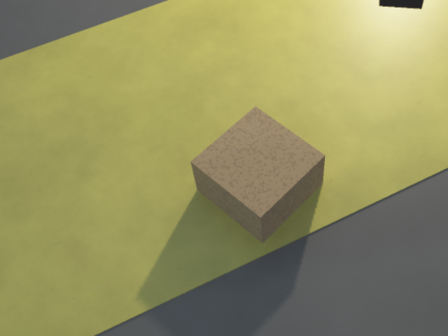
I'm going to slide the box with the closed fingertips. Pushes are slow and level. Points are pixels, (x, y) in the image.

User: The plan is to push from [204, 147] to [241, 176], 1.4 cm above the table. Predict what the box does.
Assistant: It slides, and turns counterclockwise by about 25° (seen from above).
